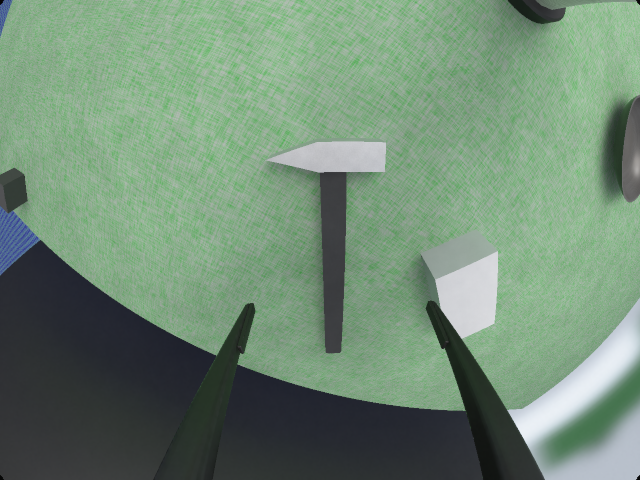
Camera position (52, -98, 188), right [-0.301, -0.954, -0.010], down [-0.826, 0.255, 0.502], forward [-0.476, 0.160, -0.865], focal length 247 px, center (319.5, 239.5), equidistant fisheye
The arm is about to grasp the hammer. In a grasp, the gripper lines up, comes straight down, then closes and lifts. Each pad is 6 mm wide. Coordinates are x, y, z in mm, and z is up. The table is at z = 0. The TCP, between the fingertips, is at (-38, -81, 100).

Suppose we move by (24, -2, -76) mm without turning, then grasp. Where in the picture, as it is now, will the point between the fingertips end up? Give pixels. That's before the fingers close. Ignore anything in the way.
(330, 206)

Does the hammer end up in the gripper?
No
